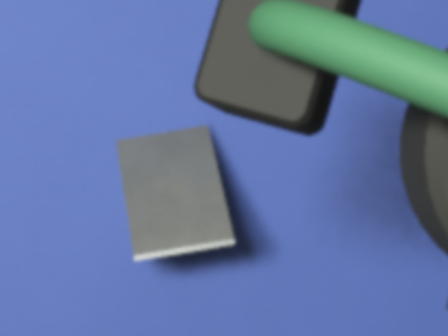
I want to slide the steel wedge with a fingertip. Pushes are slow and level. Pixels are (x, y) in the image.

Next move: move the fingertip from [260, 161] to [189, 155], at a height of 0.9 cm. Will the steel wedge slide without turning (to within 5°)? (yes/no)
no
